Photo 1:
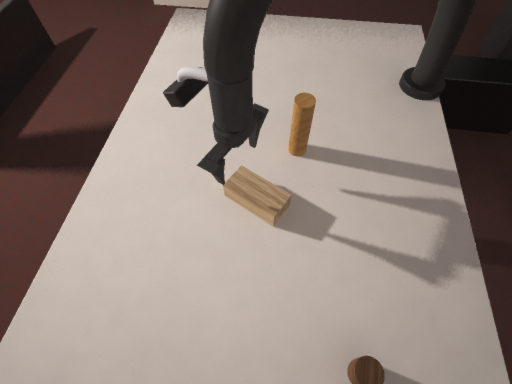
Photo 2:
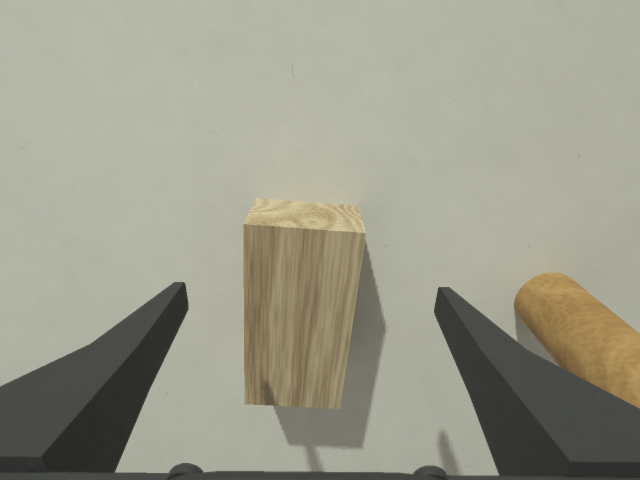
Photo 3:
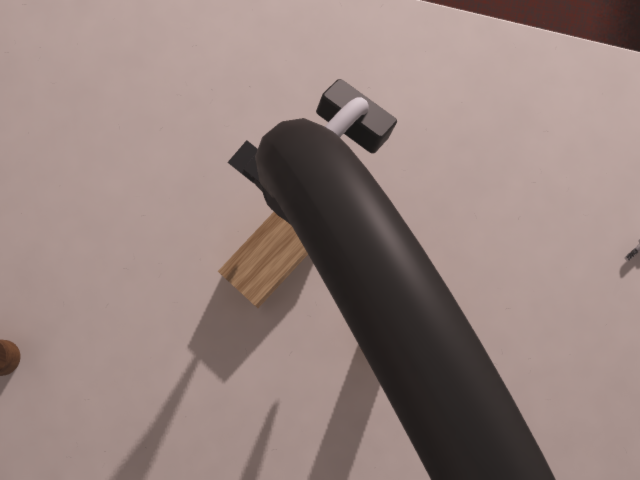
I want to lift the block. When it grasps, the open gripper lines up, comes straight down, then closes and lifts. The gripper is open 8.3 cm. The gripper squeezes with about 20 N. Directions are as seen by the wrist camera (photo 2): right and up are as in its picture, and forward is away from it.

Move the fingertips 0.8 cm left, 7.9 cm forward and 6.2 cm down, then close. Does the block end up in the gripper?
Yes
